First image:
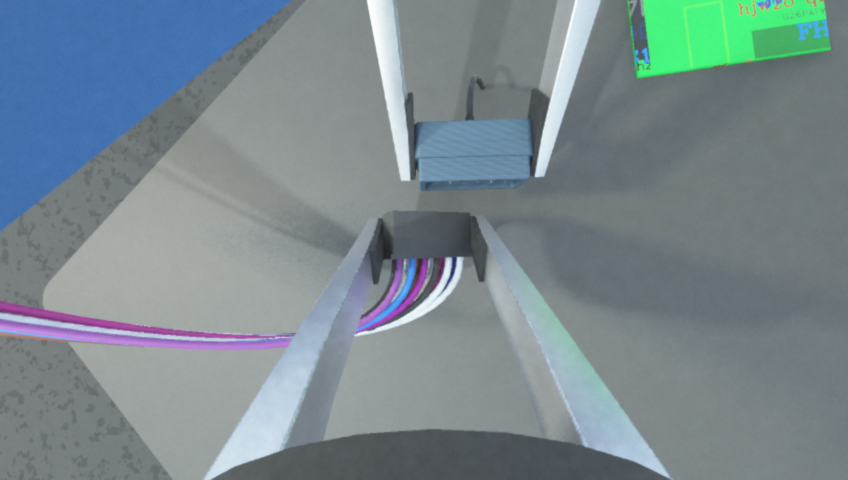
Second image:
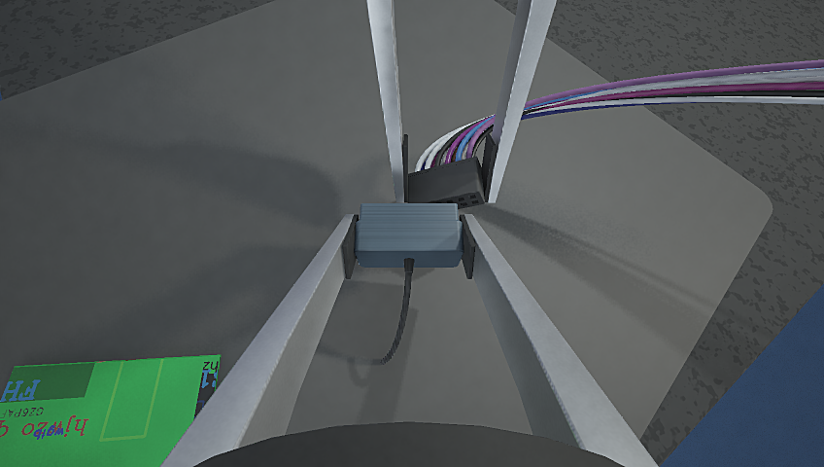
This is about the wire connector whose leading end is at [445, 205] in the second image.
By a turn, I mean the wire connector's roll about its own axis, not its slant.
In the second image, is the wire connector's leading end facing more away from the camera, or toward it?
Toward
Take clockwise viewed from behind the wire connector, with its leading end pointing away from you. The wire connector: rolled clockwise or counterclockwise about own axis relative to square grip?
Clockwise
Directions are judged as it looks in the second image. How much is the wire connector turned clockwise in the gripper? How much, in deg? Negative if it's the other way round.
-24
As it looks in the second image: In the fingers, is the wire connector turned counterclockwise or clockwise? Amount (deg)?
24° counterclockwise
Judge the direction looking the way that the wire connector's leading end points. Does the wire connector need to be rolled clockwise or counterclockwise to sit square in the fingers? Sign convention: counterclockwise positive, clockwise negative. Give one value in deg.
+24
